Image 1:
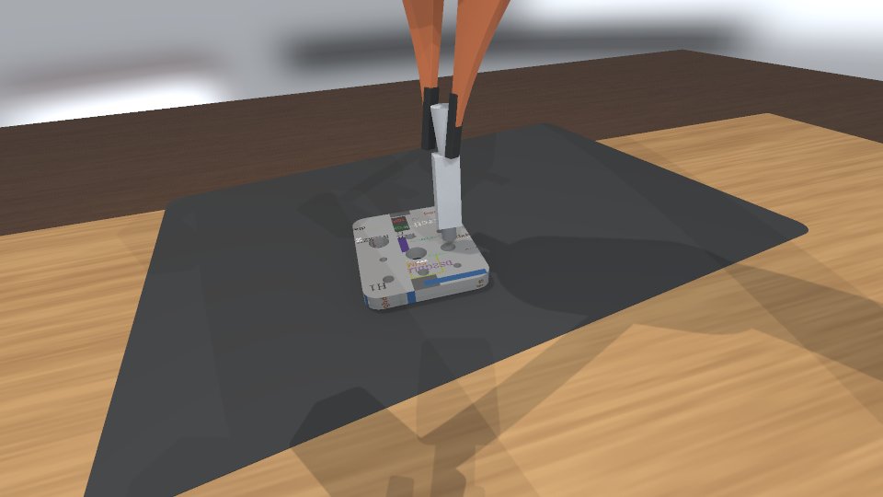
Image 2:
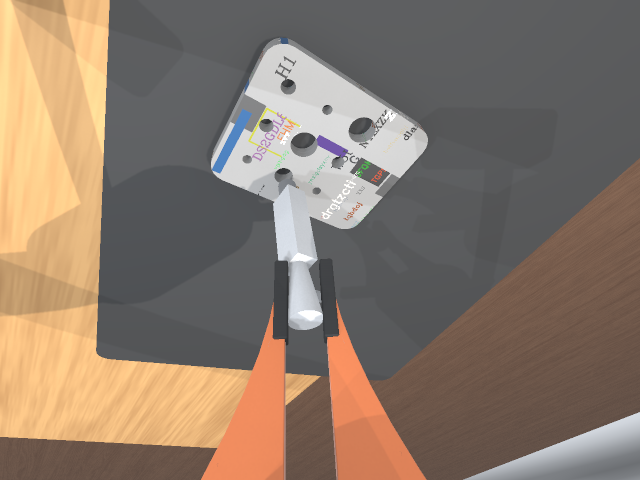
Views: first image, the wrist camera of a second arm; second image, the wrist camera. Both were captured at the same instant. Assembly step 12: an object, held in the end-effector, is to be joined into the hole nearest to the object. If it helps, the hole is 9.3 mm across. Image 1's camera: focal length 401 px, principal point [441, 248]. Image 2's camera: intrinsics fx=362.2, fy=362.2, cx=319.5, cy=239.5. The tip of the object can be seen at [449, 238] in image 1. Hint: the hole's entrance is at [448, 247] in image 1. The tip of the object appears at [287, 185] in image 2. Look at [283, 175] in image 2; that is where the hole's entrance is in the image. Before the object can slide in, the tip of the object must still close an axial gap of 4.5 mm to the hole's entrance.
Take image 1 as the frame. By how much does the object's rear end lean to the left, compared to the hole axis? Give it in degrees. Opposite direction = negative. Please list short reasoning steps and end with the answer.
Leading end at [449, 238]
50 mm back along its center line: [445, 159]
If it were straight, that would be at [445, 160]
The difference has a component of 0.2 px to the right
At about 1.83 px/mm, that's 0.2 / 1.83 = 0.1 mm
Its rear end leans asin(0.1 / 50) = 0° that way
=> 0
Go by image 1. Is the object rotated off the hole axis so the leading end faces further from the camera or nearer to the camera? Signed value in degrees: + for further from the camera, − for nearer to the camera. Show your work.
If it were straight, the object would be seen about 58° from end-on
It's seen about 60° from end-on
Its rear end leans 60 - 58 = 2° further from the camera, so its leading end points nearer to the camera
=> -2
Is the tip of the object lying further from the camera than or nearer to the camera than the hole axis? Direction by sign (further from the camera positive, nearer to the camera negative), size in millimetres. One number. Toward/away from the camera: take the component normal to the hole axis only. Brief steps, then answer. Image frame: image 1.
Image 1: leading end at [449, 238], hole at [448, 247]
Image 2: leading end at [287, 185], hole at [283, 175]
Let g be the gap along the axis, d the offset away from image 1's camera, and s the offset to the right in image 1
s ≈ 1.0 mm
In image 1 it looks 5.4 mm out along the axis: 0.83 g + 0.55 d = 5.4
In image 2 it looks 1.3 mm across the axis (right is positive): 0.68 d - 0.73 s = 1.3
Solving: g = 4.5 mm, d = 3.0 mm
=> 3.0
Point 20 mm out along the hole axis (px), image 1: [446, 218]
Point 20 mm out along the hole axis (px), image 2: [285, 200]
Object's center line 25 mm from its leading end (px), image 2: [291, 219]
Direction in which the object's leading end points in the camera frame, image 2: [-0.15, -0.72, 0.68]
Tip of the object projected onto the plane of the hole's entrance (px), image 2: [286, 180]
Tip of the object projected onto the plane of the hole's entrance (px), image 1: [449, 244]
